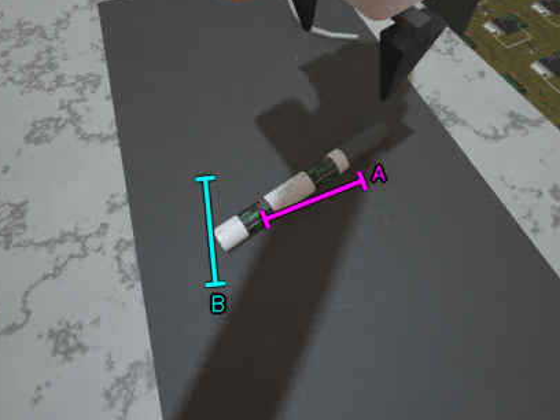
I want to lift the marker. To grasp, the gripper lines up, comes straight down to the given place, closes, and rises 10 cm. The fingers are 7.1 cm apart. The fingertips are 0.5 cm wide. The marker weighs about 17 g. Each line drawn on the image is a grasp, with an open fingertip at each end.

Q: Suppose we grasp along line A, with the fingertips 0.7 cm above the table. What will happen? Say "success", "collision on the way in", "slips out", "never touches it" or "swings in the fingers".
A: collision on the way in
